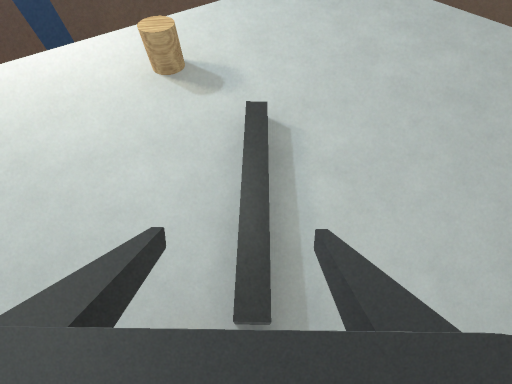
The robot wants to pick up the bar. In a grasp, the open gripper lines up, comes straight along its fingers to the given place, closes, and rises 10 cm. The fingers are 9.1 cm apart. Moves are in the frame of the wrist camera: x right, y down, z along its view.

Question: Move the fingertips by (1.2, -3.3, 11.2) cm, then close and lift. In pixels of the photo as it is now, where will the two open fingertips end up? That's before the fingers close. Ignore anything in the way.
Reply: (215, 186) and (299, 187)

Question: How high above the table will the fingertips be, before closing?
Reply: 1.4 cm

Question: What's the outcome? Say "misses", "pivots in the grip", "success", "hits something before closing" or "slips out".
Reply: success
